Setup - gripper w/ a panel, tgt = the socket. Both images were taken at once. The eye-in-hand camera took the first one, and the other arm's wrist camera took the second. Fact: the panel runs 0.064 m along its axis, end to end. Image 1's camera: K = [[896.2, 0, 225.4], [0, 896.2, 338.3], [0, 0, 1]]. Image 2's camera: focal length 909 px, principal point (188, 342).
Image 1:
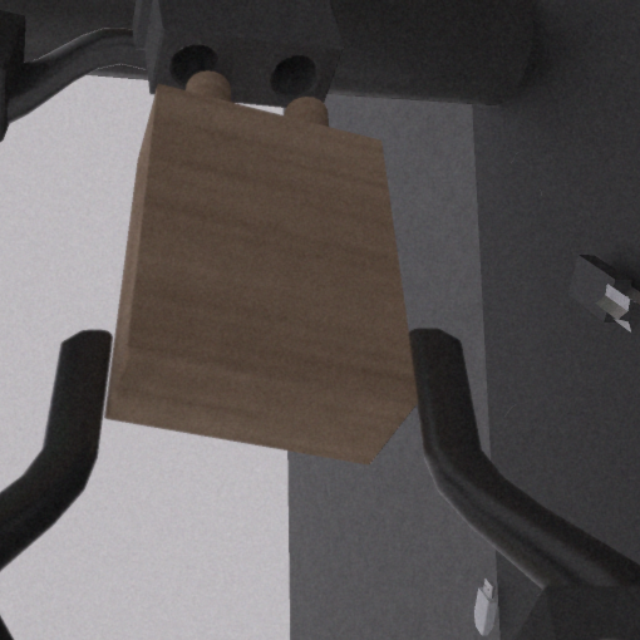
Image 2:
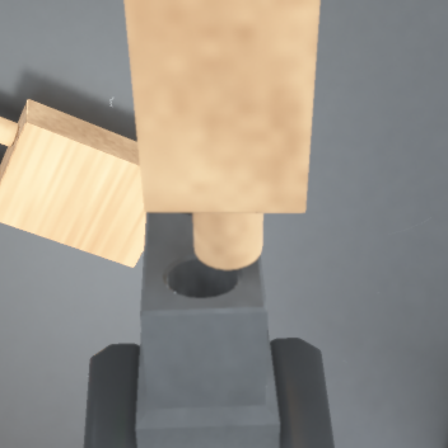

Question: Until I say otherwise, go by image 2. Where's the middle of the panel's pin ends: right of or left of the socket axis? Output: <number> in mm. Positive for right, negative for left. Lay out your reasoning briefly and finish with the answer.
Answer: Tip at (230, 202), socket at (201, 233)
Gap along the axis ≈ 2.7 mm
Pushed straight in, it lands at (230, 221)
Its miss has a component of 29.6 px right
Scale that way ≈ 8.47 px/mm
Offset = 29.6 / 8.47 = 3.5 mm
=> +3.5

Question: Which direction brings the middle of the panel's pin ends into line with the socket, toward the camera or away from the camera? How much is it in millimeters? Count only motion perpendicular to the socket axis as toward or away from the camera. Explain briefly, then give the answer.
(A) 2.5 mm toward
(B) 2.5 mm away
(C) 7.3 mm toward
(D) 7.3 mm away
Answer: Image 2: tip at (230, 202), socket at (201, 233)
Image 1: tip at (257, 100), socket at (246, 72)
Let g be the gap along the axis, d the offset away from image 2's camera, and s the offset to the right in image 2
s ≈ 3.5 mm
In image 2 it looks 3.5 mm out along the axis: 0.85 g + 0.52 d - 0.01 s = 3.5
In image 1 it looks 0.8 mm across the axis (right is positive): 0.91 d - 0.42 s = 0.8
Solving: g = 2.6 mm, d = 2.5 mm
=> A

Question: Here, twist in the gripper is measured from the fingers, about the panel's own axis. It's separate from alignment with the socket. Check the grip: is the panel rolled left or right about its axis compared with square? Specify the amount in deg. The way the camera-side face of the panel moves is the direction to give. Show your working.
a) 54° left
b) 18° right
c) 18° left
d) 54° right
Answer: Across its tip, its midline runs from (199, 202) to (261, 202)
Square in the fingers, that would run from (200, 208) to (259, 196)
So it's rolled about 18° left
=> c

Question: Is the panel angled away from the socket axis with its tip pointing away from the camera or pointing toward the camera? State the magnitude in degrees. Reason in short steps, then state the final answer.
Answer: If it were straight, the panel would be seen about 60° from end-on
It's seen about 52° from end-on
Its tail end leans 60 - 52 = 8° toward the camera, so its tip points away from the camera
=> 8° away

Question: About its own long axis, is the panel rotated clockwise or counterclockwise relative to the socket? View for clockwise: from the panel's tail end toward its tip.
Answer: Clockwise

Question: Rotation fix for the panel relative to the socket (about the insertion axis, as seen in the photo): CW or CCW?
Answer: CCW
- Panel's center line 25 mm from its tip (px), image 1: (258, 200)
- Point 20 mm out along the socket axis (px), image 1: (263, 151)
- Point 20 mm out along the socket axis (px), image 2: (195, 68)
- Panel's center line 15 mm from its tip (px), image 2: (229, 89)
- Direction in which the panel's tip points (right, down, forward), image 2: [0.04, 0.68, 0.73]
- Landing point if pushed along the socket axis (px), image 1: (255, 91)

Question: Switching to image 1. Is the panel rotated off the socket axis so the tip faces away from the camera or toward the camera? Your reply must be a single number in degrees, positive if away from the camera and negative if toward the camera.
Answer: +4

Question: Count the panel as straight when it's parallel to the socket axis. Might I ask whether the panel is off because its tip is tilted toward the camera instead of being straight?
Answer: No
